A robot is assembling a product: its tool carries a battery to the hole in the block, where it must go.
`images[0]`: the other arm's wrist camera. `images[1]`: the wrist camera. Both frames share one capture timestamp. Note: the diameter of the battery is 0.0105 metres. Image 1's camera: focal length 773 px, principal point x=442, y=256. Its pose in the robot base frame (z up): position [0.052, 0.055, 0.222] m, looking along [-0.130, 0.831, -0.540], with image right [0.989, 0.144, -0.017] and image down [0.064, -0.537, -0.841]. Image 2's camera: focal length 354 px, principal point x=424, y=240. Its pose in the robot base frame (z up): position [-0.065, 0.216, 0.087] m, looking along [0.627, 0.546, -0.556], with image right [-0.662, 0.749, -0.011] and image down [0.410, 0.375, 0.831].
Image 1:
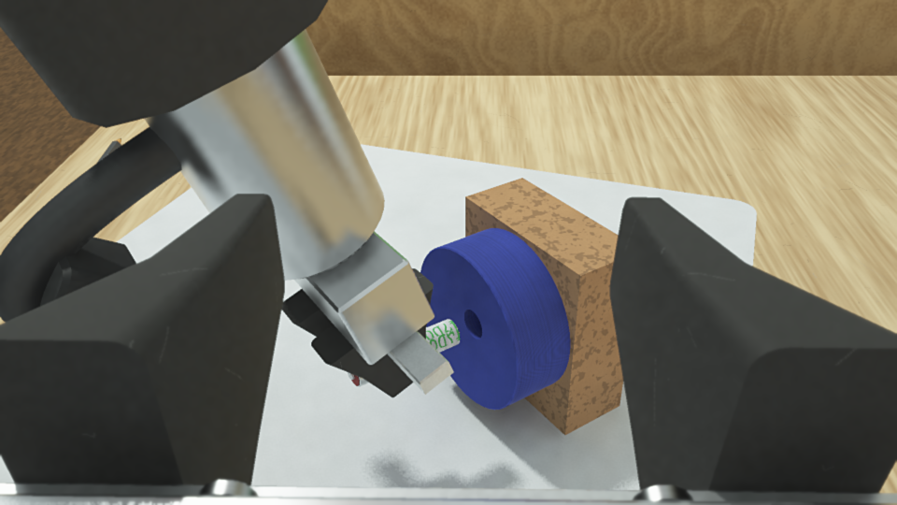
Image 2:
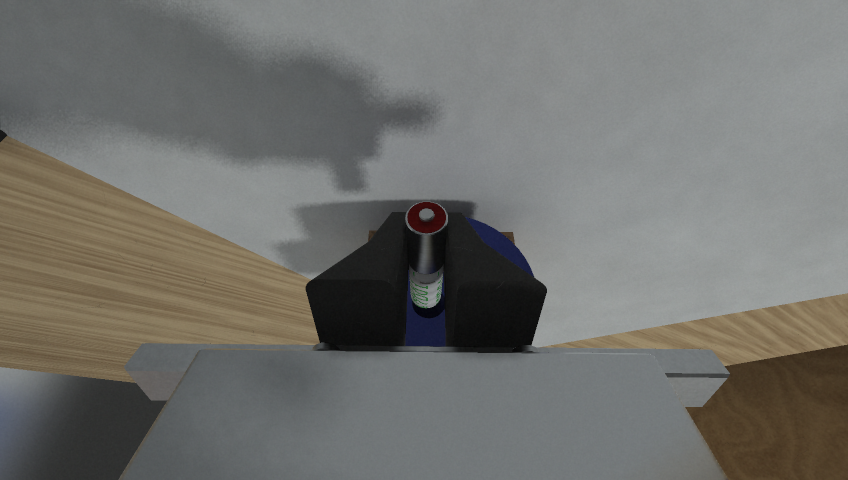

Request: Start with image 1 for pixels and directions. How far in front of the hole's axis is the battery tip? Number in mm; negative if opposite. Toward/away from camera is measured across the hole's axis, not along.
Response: 2
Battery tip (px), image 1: x=453, y=331
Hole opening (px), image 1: x=473, y=324
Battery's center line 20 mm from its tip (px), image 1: x=409, y=350
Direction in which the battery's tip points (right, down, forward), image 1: [0.84, -0.31, 0.45]
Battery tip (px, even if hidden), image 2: x=425, y=294
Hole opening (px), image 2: x=428, y=302
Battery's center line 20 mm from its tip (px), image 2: x=426, y=265
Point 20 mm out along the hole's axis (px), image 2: x=429, y=277
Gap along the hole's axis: 10 mm
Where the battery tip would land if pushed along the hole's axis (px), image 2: x=425, y=306
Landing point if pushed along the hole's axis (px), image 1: x=474, y=322
